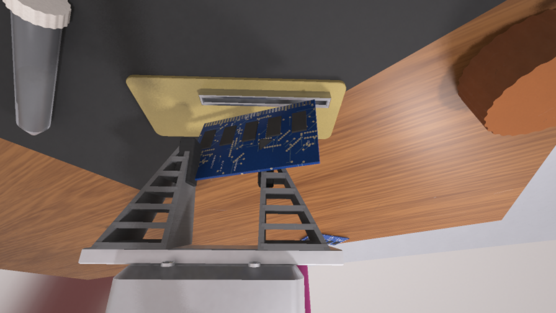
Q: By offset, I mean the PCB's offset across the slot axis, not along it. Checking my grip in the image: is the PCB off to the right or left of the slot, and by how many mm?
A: Left, 5 mm
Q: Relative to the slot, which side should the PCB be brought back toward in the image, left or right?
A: Right
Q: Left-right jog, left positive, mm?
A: -5 mm
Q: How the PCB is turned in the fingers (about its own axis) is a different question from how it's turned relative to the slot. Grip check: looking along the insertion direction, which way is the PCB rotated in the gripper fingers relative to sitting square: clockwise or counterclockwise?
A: Counterclockwise
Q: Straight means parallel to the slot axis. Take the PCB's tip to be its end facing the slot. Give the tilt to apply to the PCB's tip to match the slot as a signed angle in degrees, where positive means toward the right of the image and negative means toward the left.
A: -4°
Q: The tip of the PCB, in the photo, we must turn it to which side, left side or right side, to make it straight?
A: left
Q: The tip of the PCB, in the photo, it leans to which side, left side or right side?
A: right
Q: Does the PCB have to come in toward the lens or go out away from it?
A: in
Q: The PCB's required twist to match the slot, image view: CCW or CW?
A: CW
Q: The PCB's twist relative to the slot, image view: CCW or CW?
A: CCW
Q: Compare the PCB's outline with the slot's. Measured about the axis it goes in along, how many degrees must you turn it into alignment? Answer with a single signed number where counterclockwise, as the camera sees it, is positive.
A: -19 degrees
